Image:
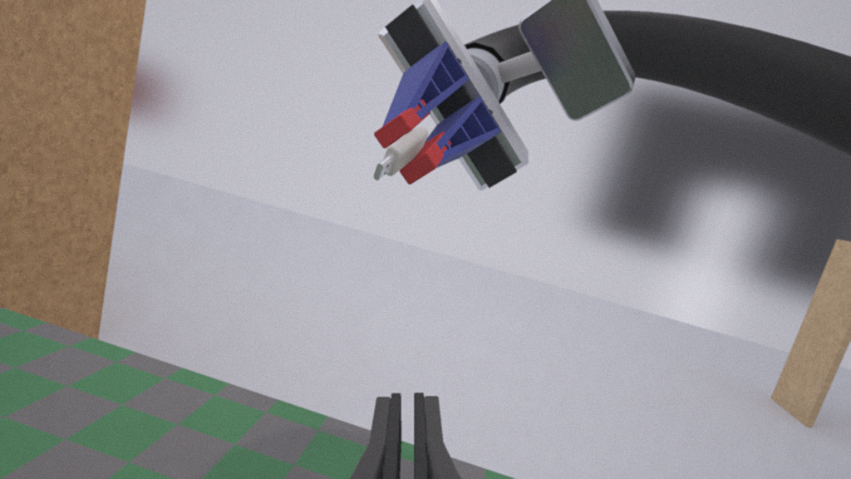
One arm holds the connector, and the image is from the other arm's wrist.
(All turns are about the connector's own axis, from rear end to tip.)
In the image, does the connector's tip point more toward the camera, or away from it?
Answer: Toward
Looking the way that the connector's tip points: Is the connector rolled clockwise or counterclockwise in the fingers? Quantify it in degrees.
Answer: Clockwise, 26°
